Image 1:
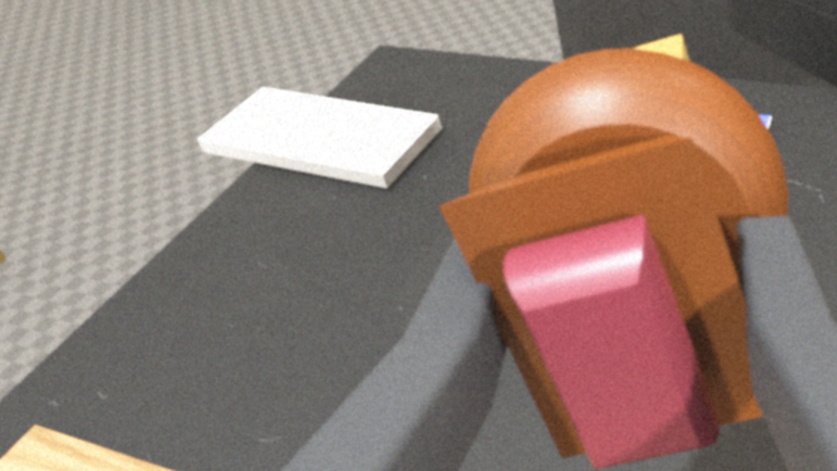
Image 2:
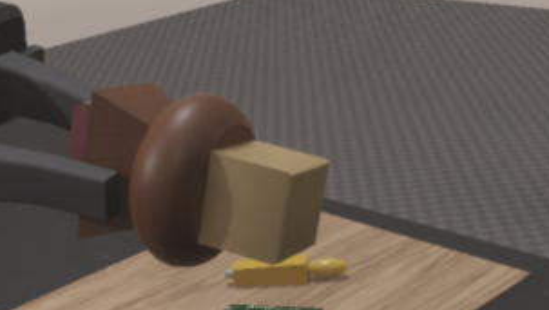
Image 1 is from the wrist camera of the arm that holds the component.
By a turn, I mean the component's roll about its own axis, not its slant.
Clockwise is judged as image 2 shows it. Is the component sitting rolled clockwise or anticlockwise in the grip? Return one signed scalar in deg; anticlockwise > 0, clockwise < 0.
-14
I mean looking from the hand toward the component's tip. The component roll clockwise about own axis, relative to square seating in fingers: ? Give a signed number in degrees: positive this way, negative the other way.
-14
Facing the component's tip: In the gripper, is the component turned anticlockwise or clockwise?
clockwise
